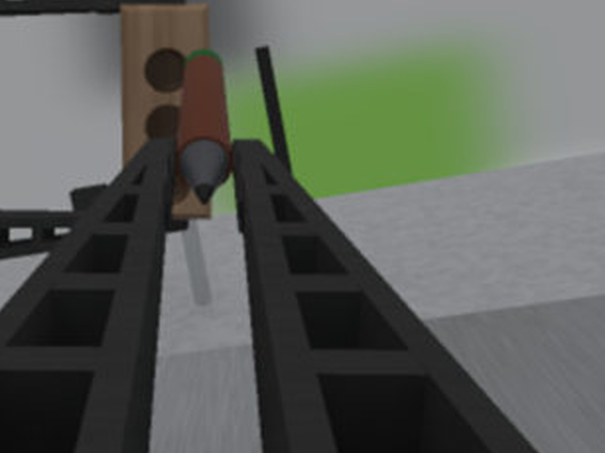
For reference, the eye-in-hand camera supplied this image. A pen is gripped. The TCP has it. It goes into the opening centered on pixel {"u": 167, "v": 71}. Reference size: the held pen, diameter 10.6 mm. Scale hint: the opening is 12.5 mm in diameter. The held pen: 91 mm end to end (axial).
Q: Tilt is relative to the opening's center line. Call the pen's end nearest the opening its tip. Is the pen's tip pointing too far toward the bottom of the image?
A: No

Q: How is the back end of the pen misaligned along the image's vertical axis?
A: Tilted down

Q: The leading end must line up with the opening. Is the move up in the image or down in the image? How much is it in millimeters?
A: 1.2 mm down

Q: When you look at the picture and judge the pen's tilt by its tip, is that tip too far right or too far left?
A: The tip is too far right.

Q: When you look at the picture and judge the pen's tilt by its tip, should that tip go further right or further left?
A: The tip should go further left.

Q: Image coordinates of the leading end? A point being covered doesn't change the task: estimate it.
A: (203, 66)

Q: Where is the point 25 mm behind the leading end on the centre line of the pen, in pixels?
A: (203, 90)

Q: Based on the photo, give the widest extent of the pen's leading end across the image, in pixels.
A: 31

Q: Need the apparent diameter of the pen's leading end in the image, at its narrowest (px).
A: 30

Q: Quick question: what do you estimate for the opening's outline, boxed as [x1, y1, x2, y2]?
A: [144, 48, 189, 93]

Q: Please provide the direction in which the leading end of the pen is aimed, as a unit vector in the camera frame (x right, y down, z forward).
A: [0.04, -0.28, 0.96]

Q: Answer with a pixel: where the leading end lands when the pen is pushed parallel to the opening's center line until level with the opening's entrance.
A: (203, 66)

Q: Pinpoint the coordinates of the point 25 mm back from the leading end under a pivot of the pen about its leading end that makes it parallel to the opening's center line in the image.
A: (209, 61)

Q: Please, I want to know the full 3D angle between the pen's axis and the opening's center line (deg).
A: 17
